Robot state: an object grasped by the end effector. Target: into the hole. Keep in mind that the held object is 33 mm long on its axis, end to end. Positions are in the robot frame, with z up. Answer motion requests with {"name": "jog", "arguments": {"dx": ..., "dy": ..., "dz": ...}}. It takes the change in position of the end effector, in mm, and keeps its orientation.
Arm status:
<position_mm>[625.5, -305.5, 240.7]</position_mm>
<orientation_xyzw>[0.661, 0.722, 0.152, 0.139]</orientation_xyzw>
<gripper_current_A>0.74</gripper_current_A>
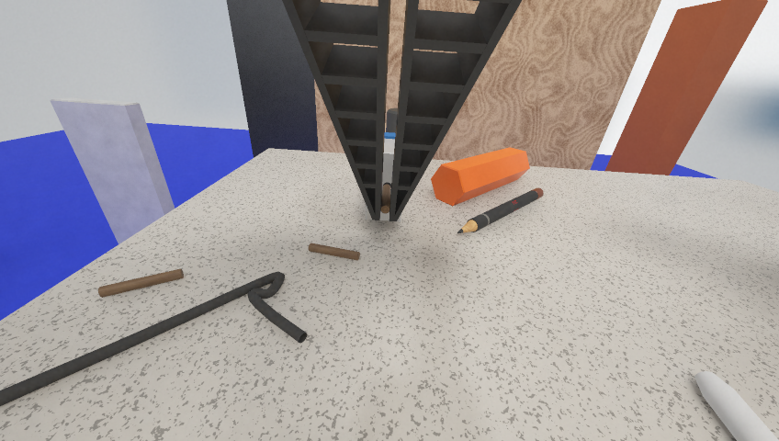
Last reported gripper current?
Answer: 0.74 A
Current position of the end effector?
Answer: [625.5, -305.5, 240.7]
